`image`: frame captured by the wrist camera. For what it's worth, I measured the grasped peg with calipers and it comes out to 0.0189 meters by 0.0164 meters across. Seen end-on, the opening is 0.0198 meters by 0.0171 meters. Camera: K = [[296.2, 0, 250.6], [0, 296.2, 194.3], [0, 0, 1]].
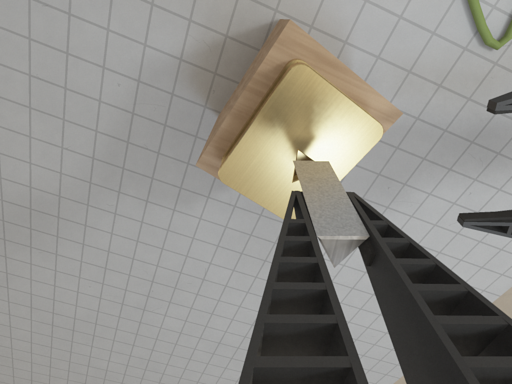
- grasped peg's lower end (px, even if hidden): (309, 169)
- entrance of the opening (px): (305, 167)
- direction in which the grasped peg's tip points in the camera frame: [-0.03, -0.56, 0.83]
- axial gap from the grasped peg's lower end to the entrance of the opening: 15.6 mm
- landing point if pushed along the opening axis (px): (305, 157)
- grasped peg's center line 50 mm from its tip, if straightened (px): (326, 227)
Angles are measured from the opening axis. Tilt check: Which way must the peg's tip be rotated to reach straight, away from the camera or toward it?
The tip must be rotated 4° away from the camera.
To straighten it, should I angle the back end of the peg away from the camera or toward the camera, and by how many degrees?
Toward the camera, 4 degrees
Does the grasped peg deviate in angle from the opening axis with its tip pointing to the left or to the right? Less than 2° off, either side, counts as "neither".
left
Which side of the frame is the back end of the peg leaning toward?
Right
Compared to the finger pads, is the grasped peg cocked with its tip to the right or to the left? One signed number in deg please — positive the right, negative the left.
-1
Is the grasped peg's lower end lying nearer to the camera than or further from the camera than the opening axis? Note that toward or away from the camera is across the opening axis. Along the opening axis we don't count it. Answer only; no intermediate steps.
nearer
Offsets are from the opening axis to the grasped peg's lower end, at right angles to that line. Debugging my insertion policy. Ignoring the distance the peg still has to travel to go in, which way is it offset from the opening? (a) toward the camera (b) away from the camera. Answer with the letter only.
a
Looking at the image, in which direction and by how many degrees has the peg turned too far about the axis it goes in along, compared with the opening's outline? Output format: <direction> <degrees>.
counterclockwise 32
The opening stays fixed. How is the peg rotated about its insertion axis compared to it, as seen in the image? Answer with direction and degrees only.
counterclockwise 32 degrees
